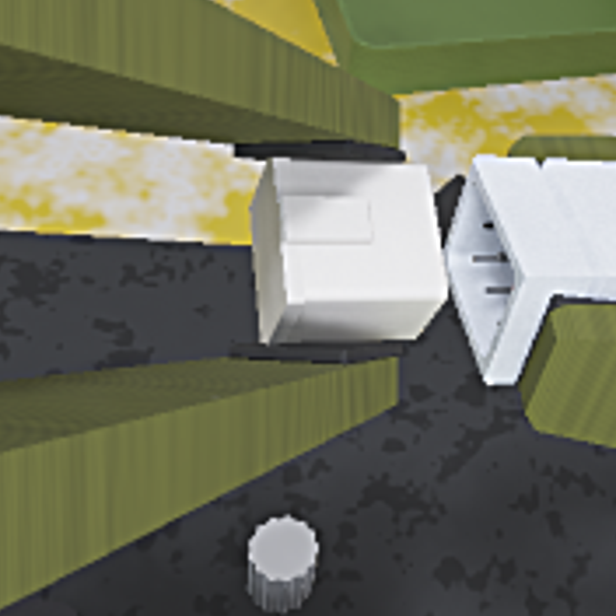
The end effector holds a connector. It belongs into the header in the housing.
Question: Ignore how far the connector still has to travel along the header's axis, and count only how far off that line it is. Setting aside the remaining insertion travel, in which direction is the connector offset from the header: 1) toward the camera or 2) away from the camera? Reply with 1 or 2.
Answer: 2
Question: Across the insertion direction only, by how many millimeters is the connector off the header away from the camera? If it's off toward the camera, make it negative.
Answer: +2.0 mm
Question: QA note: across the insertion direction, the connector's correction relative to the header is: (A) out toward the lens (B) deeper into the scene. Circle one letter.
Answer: A
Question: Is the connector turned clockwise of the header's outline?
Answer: Yes.
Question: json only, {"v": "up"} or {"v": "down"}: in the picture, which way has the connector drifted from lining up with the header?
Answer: {"v": "up"}
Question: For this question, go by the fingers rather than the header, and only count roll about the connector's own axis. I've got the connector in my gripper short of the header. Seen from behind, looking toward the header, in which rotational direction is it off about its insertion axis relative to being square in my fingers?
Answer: Counter-clockwise
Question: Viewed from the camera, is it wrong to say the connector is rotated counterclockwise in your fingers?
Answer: No
